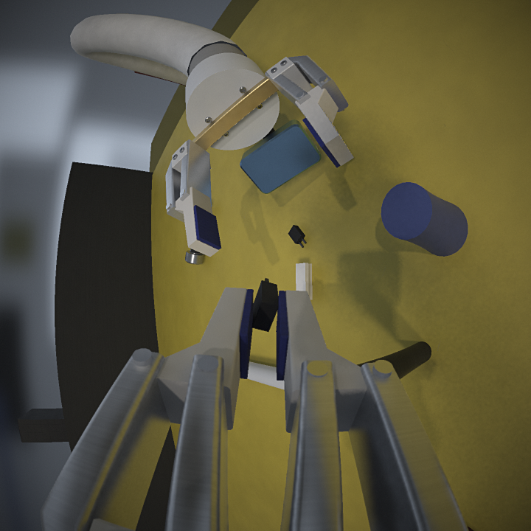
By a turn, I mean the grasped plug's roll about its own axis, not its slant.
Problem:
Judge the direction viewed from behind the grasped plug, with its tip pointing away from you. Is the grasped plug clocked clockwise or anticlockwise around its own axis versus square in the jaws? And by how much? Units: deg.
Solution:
clockwise, 16°
